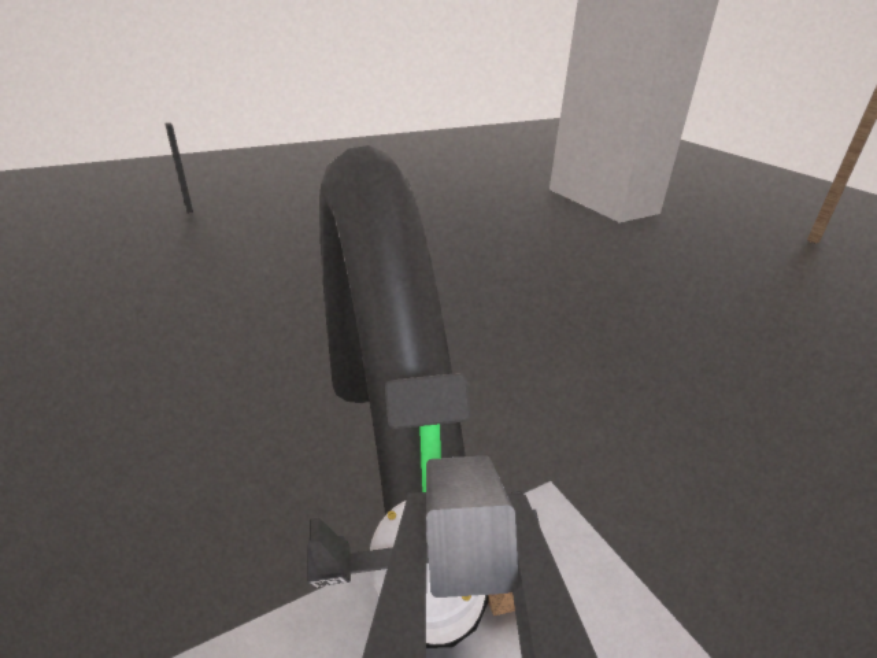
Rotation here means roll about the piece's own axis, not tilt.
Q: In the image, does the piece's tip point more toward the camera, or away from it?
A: away
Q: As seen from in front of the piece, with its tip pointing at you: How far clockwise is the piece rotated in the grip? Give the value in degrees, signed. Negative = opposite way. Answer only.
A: 4
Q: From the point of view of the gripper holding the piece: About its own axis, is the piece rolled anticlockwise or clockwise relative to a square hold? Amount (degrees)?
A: anticlockwise, 4°
